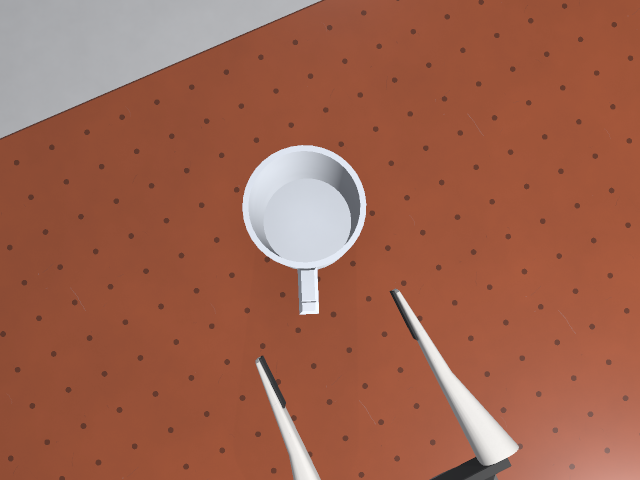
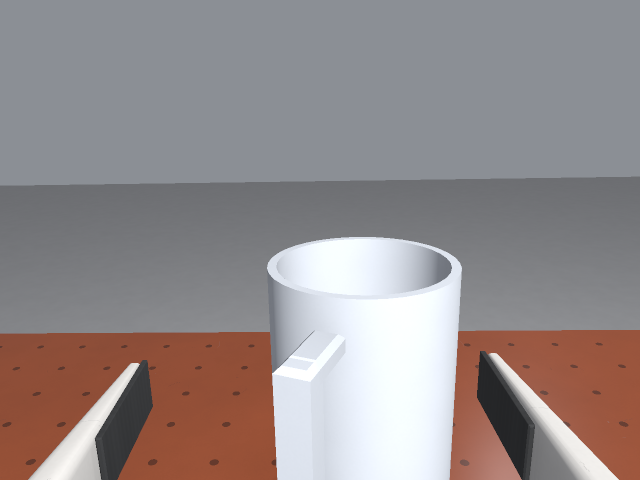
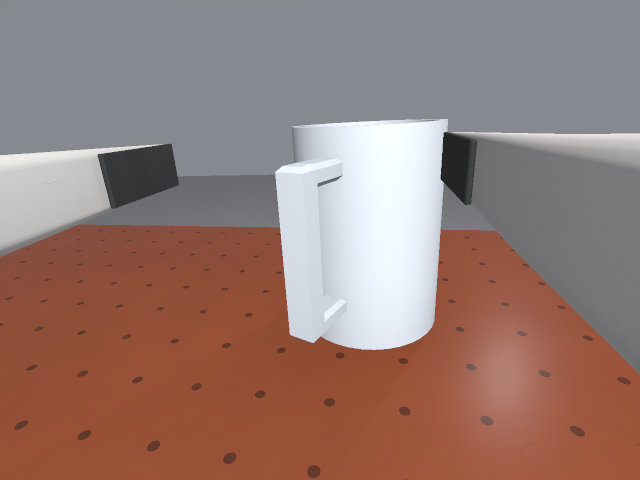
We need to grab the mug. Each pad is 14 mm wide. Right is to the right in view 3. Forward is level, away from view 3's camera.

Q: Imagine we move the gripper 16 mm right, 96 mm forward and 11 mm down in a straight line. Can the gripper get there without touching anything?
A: No
